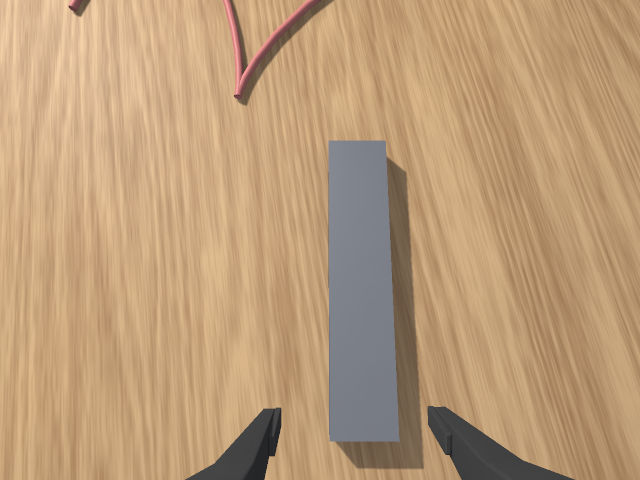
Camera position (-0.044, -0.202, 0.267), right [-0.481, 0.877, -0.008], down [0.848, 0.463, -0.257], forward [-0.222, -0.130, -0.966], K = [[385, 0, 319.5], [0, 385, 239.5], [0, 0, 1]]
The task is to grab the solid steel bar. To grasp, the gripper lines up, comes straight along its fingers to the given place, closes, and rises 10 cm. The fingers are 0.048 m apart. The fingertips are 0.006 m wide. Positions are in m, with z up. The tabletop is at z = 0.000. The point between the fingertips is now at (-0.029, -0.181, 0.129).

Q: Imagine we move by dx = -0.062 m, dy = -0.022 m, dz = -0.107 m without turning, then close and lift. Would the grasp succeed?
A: No
